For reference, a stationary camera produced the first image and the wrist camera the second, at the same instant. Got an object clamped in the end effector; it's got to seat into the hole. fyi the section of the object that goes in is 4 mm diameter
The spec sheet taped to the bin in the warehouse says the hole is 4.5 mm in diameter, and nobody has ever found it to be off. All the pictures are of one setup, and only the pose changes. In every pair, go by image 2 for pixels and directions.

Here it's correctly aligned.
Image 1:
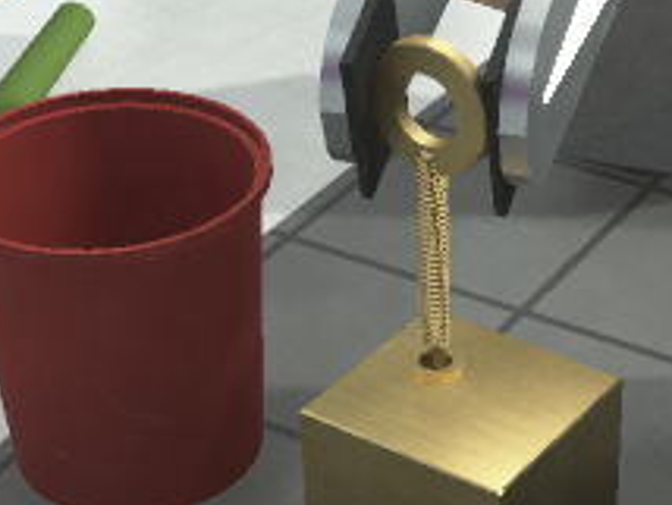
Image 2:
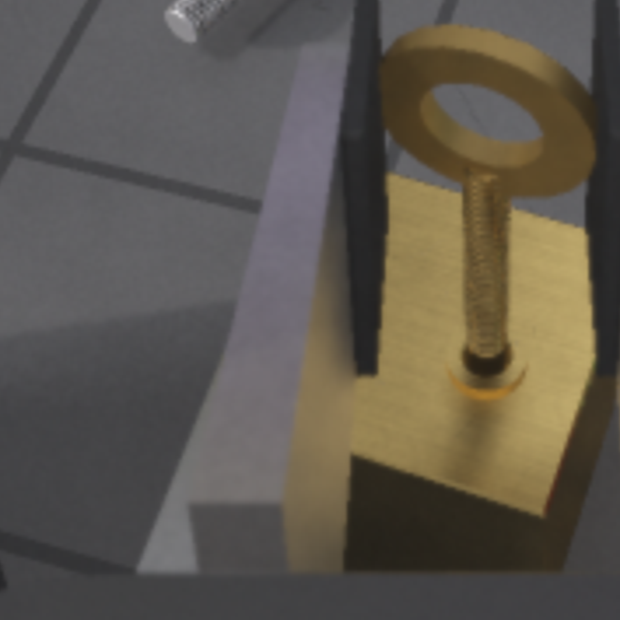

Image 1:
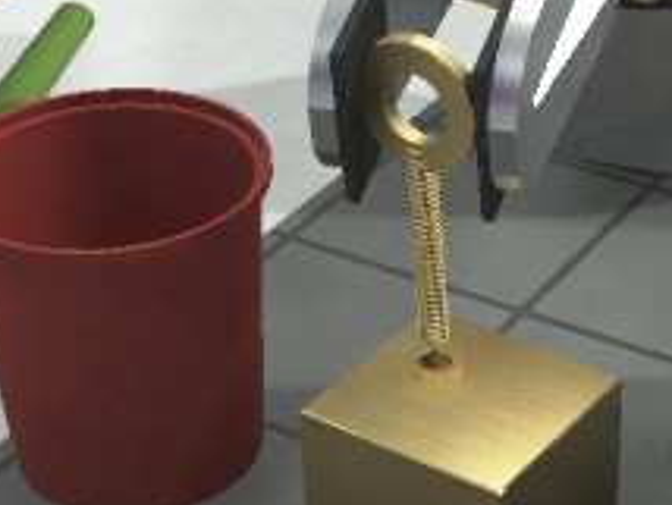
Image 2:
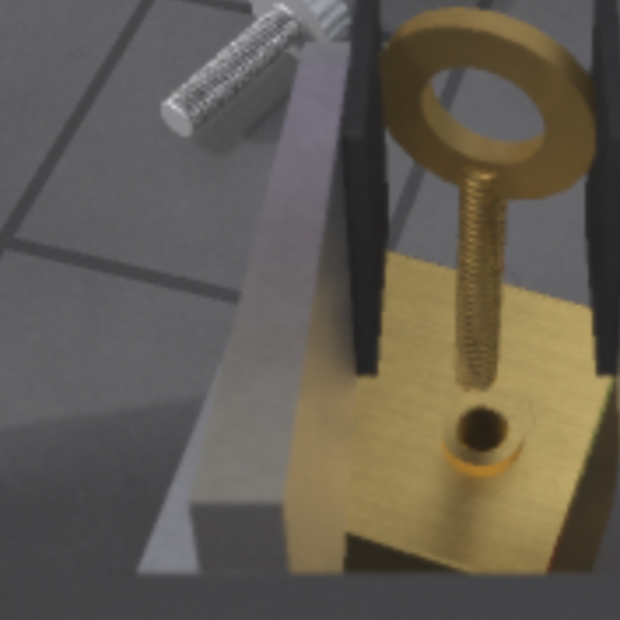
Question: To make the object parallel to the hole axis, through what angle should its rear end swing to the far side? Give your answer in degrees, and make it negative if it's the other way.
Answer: -2
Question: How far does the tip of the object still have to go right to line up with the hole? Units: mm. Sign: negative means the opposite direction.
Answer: 1
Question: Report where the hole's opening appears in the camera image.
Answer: [482, 428]

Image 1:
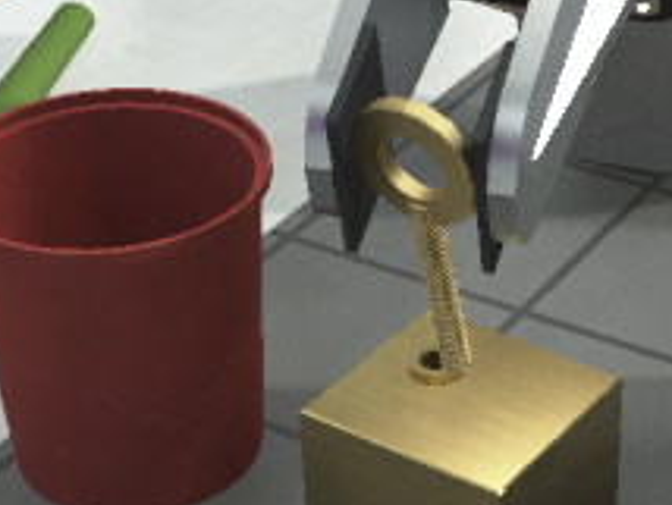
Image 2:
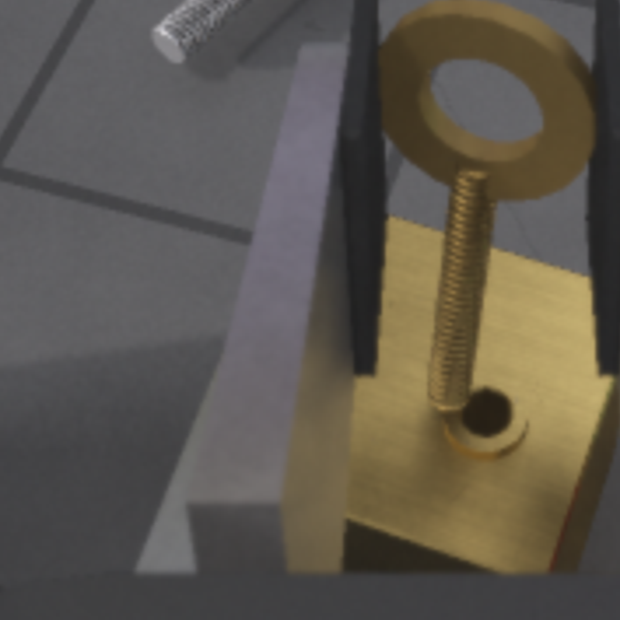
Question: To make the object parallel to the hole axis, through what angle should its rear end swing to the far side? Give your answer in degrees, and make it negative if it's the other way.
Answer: -12
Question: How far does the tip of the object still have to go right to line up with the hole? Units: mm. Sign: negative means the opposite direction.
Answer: 3
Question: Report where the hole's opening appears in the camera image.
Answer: [486, 411]
